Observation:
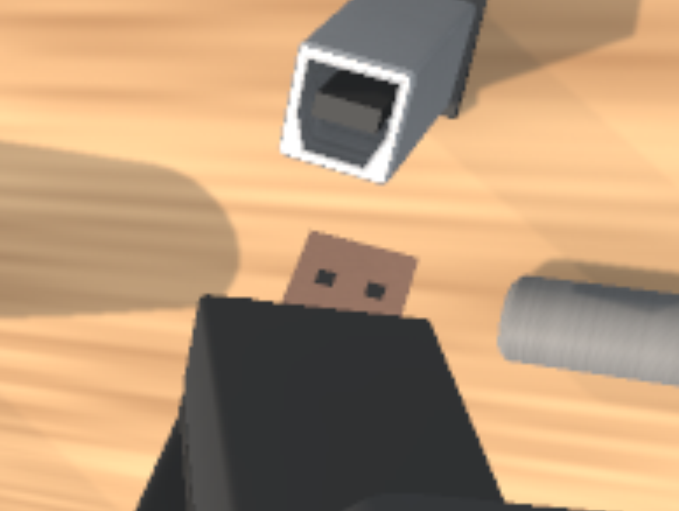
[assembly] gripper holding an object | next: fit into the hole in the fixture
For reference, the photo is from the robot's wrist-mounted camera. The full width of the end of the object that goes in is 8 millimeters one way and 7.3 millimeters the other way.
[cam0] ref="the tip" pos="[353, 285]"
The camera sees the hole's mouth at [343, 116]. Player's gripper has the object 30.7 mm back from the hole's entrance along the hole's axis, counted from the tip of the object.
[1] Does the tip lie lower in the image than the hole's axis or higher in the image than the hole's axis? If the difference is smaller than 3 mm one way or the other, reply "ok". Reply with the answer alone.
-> ok

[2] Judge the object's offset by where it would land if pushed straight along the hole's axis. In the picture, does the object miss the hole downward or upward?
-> It misses downward in the picture.

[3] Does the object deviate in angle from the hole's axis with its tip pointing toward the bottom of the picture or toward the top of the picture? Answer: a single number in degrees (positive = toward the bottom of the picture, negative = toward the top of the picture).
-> -6.8

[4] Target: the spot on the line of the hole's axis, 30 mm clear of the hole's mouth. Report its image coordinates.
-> [225, 242]

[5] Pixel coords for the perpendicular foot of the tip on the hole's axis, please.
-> [222, 246]

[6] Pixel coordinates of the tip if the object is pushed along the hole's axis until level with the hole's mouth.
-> [453, 146]

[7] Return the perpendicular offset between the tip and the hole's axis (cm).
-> 1.05
